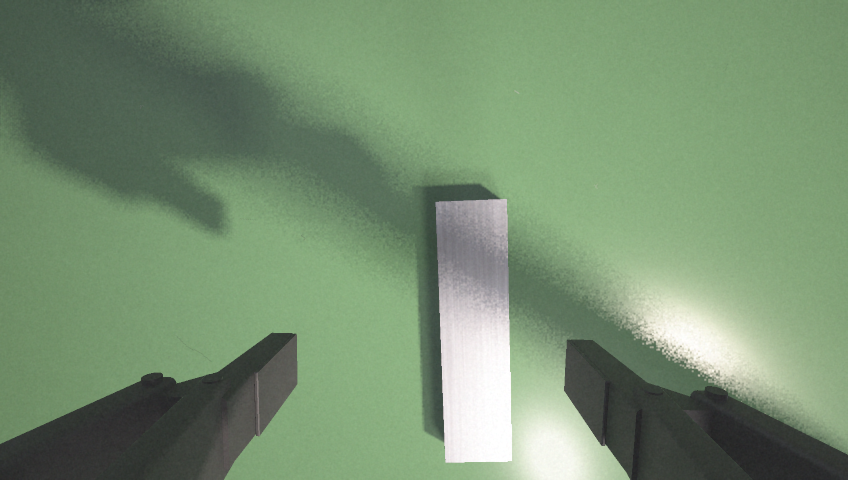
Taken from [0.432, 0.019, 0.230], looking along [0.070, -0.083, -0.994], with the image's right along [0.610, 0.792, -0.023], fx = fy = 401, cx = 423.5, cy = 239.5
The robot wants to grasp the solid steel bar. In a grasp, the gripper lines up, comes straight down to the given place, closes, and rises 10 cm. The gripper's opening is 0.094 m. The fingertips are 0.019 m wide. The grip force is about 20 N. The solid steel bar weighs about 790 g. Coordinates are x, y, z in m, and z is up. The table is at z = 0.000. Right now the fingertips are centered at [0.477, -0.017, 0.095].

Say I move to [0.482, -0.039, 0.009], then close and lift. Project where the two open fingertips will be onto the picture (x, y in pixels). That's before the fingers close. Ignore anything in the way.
[323, 327] and [488, 331]

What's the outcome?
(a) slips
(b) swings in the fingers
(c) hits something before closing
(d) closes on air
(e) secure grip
c
